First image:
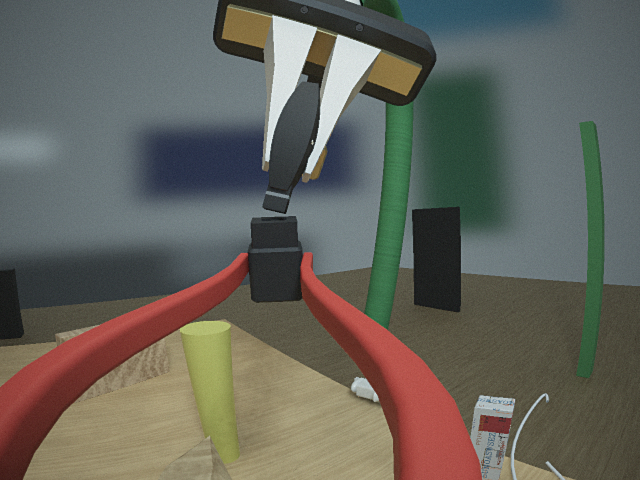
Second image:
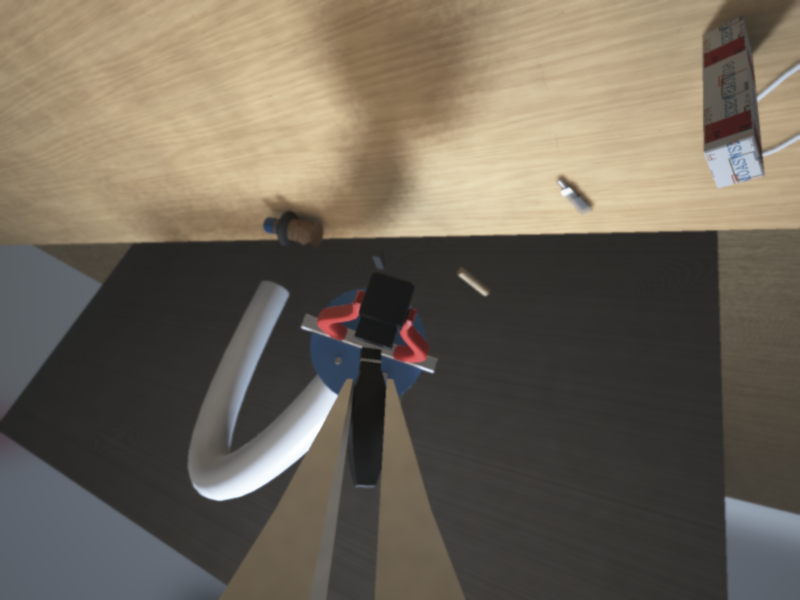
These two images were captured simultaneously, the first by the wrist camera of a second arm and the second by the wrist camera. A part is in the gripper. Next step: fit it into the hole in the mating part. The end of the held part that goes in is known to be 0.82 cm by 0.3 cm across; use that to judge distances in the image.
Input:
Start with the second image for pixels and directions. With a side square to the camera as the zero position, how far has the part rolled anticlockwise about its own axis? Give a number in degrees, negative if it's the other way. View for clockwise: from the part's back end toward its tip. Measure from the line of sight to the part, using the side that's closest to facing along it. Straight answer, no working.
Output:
-13
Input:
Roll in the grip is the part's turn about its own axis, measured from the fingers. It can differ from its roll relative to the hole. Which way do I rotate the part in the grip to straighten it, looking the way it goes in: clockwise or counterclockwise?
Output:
counterclockwise
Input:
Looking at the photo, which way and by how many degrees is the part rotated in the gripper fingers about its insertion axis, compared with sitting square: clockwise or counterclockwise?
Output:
clockwise, 17°
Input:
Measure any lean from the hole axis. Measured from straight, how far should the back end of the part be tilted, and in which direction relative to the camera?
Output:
21°, away from the camera
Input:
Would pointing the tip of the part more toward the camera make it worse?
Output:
No
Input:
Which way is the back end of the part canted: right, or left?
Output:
It's canted right.
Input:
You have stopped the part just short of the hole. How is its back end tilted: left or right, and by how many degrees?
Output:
Right, 15°
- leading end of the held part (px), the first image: (274, 210)
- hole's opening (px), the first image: (274, 219)
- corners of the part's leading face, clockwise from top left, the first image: (262, 207), (283, 212), (285, 214), (264, 209)
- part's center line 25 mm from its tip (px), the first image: (293, 144)
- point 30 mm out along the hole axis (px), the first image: (271, 130)
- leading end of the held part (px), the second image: (370, 349)
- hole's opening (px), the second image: (373, 343)
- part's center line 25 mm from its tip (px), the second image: (368, 411)
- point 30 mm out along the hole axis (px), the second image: (348, 416)
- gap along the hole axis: 0.27 cm
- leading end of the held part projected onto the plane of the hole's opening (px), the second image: (373, 343)
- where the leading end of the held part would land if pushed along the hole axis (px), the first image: (274, 218)
